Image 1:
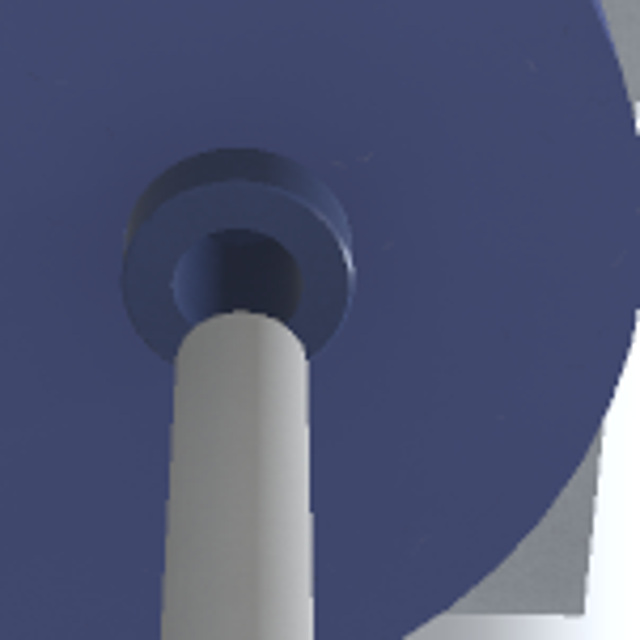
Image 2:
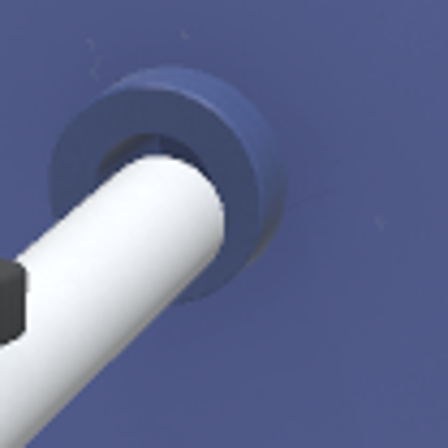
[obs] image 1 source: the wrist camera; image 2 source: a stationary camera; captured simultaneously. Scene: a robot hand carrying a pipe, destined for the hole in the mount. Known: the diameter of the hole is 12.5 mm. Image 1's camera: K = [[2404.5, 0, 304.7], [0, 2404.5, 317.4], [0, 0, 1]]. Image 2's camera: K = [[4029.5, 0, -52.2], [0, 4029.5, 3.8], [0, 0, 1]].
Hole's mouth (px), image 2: [154, 195]
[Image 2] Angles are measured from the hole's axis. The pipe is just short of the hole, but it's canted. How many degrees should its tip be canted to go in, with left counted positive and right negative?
-3°
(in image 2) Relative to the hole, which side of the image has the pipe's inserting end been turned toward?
Left
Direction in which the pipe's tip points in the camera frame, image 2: [0.33, -0.21, 0.92]
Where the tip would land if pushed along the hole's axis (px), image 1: [242, 320]
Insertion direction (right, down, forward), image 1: [-0.02, -0.51, 0.86]
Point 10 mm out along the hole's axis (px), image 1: [236, 340]
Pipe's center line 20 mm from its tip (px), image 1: [239, 497]
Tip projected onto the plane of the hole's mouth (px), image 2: [191, 197]
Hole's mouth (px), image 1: [237, 286]
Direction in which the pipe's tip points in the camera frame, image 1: [-0.01, -0.55, 0.84]
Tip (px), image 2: [162, 219]
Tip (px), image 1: [241, 366]
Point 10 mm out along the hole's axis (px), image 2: [119, 220]
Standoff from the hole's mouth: 8.5 mm
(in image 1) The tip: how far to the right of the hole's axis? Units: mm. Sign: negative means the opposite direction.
0.5
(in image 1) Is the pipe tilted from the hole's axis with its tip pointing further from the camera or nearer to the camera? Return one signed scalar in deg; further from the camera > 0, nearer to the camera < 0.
-3
